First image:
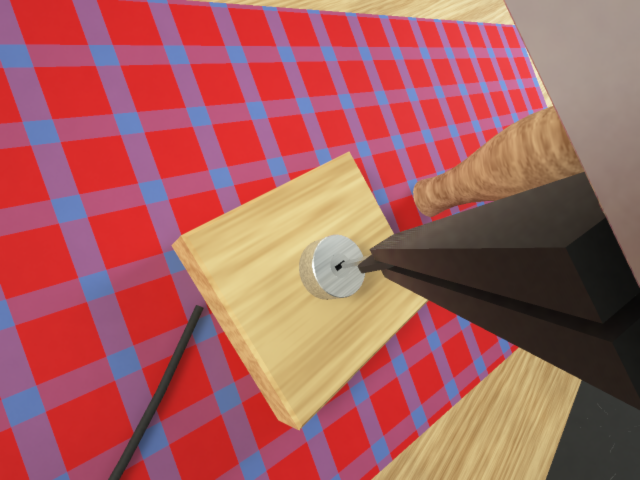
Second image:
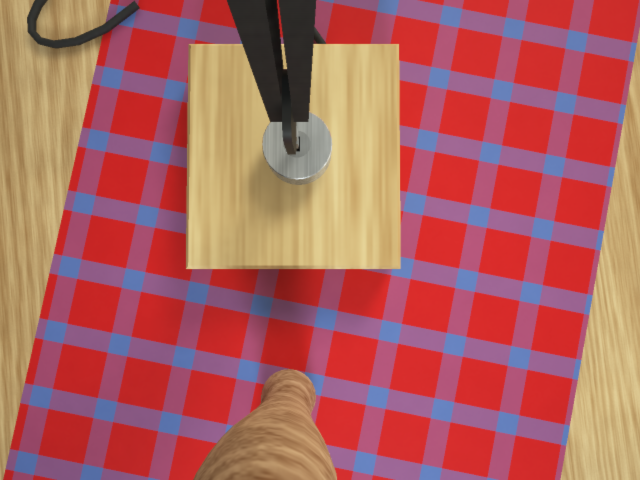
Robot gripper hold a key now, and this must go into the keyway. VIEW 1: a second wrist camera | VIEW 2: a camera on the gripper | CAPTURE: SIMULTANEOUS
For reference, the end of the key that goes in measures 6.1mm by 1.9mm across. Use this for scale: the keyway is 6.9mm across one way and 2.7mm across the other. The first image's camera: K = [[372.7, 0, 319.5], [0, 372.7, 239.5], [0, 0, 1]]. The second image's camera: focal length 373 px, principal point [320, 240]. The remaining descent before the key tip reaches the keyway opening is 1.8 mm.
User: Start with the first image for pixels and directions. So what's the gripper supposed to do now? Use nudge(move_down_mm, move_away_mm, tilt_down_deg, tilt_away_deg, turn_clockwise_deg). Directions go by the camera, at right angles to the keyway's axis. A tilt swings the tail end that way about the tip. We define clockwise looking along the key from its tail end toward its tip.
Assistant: nudge(0.1, -0.2, 0, 0, 0)
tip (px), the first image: [343, 264]
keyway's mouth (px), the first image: [340, 265]
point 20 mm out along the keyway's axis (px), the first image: [365, 259]
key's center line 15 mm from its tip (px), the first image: [362, 260]
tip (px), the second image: [296, 143]
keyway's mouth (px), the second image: [297, 144]
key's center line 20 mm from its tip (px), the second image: [293, 128]
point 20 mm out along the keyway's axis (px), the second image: [293, 129]
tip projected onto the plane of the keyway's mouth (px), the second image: [297, 144]
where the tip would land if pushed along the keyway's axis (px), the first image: [340, 265]
